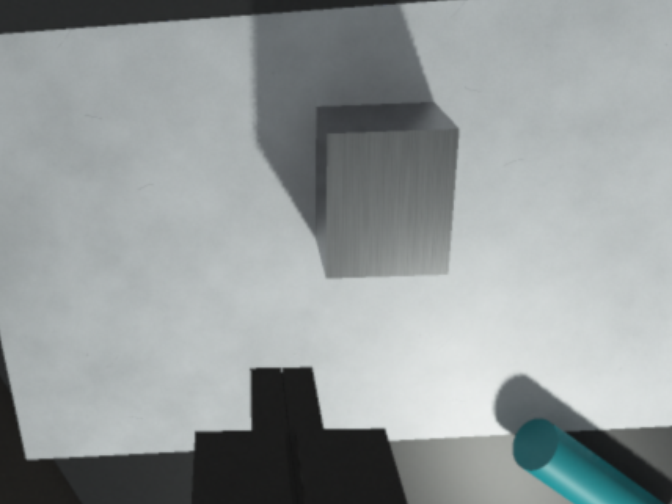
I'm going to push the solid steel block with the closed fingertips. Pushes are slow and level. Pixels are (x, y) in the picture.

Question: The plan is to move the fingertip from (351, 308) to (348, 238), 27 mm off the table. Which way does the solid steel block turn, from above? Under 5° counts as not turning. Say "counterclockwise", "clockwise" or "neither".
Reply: clockwise

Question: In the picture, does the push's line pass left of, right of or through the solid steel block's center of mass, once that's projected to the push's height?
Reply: Left of it

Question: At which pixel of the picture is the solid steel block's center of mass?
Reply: (380, 189)
